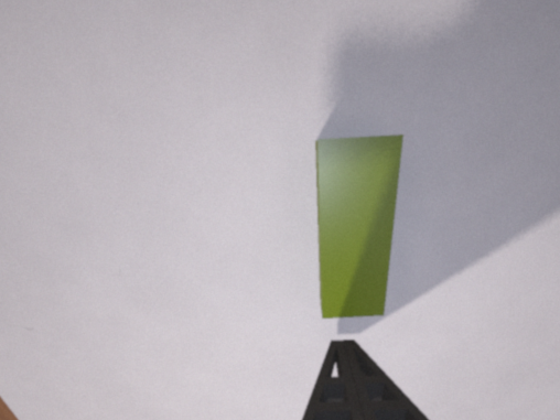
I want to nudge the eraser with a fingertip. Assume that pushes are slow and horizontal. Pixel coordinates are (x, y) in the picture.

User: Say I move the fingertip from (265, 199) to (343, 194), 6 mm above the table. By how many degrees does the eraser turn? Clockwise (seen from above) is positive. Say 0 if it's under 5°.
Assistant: 24
